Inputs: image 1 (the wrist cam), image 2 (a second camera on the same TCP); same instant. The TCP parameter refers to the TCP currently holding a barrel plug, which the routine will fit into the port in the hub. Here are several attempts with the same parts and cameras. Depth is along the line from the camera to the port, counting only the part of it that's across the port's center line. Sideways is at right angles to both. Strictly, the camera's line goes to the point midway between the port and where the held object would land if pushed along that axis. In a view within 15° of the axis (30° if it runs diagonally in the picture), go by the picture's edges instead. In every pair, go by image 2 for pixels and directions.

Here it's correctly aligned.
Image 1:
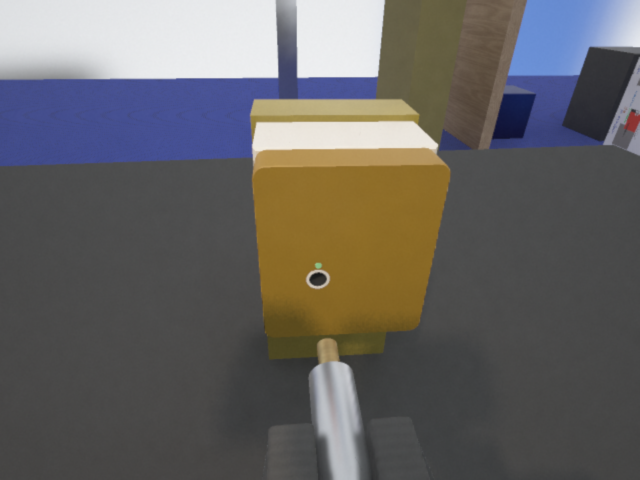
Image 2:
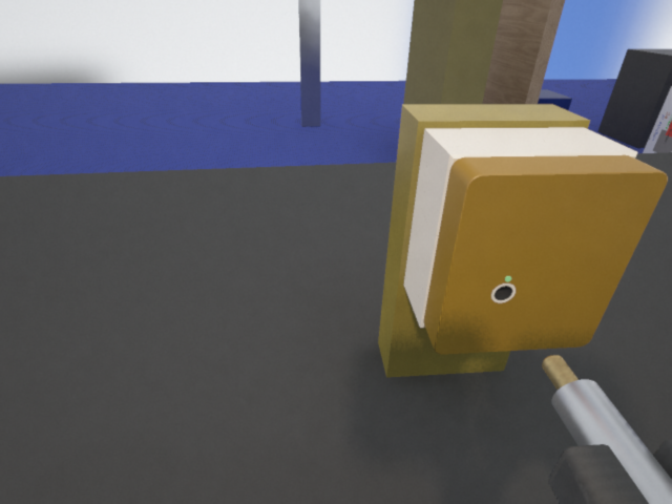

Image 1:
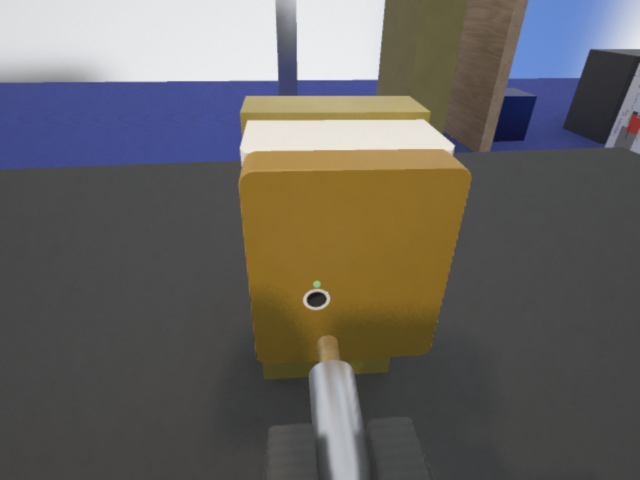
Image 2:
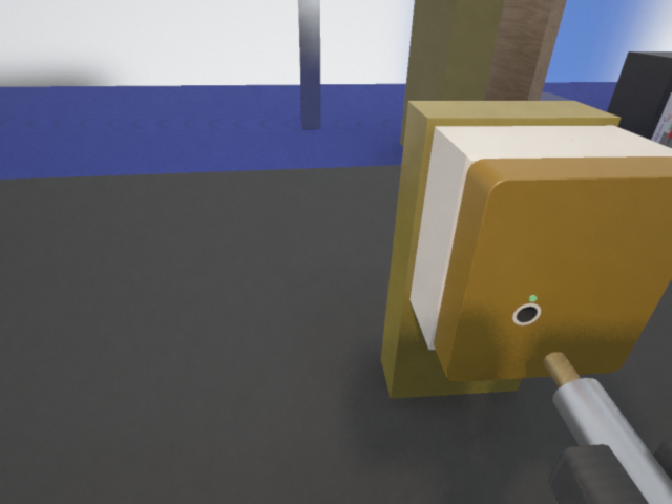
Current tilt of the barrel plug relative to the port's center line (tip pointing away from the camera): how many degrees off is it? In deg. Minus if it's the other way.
-2
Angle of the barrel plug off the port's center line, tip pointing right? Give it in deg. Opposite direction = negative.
2

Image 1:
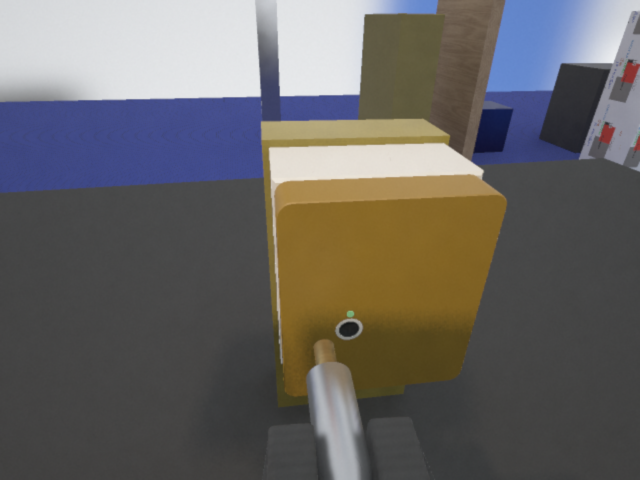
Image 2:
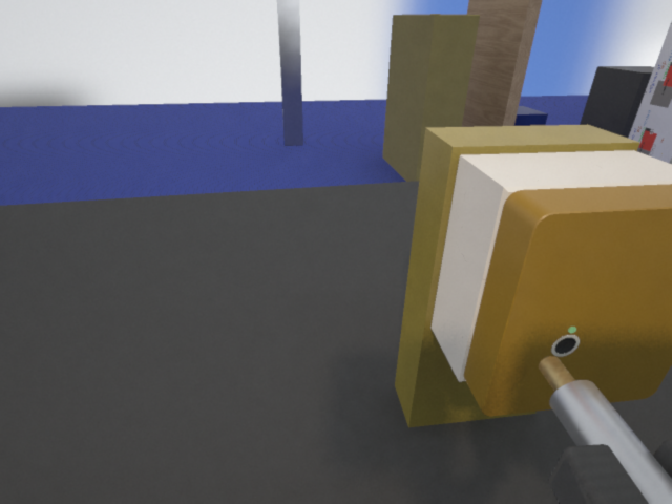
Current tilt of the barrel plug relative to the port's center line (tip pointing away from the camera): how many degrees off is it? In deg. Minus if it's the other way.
-1
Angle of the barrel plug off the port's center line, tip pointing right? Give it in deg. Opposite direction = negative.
2

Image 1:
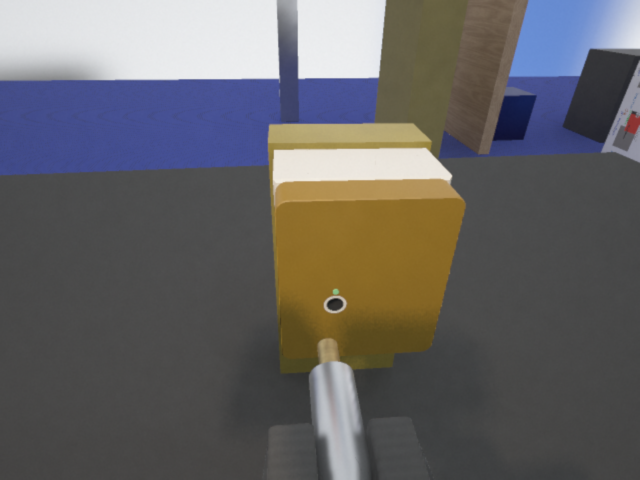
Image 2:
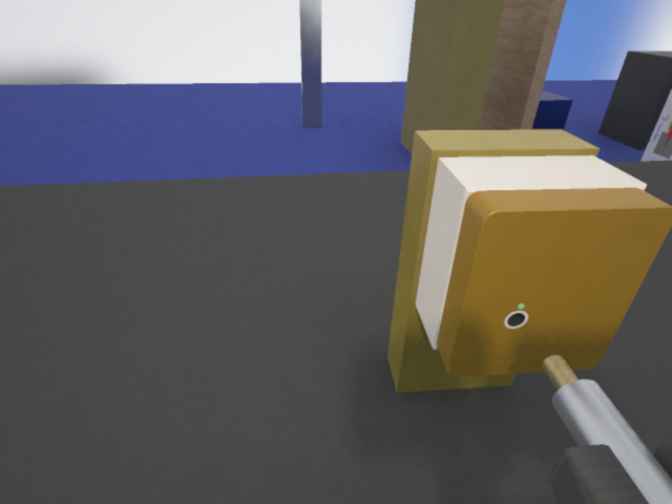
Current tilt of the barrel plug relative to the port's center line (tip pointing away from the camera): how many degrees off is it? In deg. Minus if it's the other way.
0
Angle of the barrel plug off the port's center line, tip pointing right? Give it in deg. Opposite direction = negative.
0

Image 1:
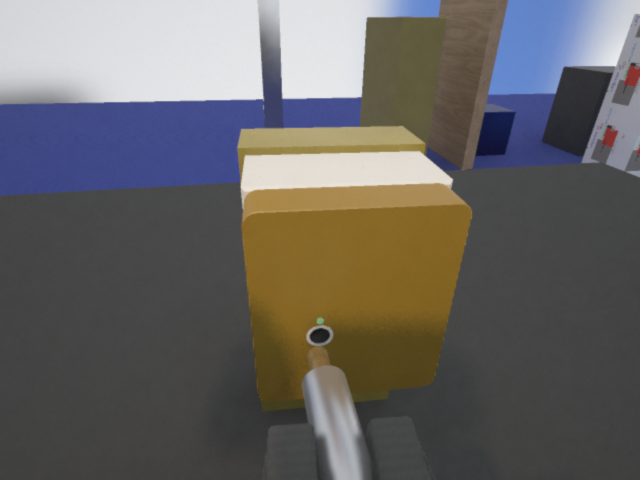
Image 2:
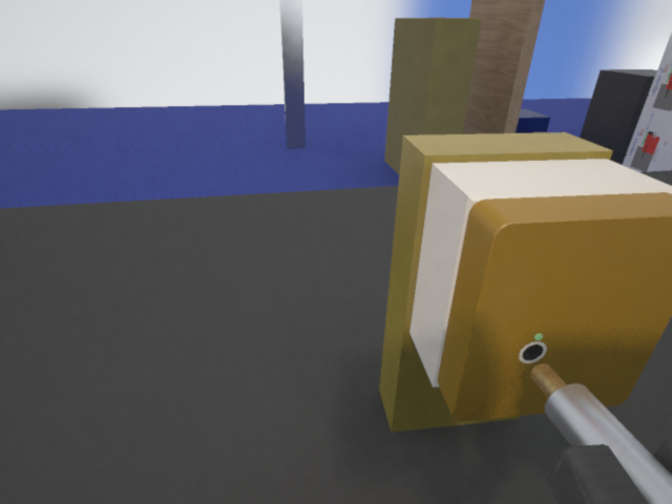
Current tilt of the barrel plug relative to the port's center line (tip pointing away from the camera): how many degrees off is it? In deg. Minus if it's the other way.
1
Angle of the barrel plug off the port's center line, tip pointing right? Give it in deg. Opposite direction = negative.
-4
